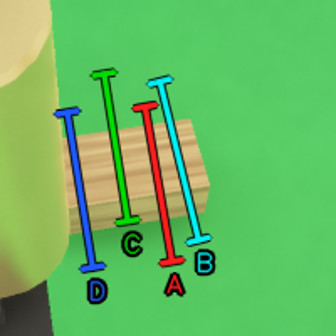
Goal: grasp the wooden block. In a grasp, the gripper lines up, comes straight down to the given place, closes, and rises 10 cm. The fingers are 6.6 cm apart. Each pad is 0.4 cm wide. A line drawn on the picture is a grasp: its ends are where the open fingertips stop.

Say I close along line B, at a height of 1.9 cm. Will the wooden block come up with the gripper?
No.
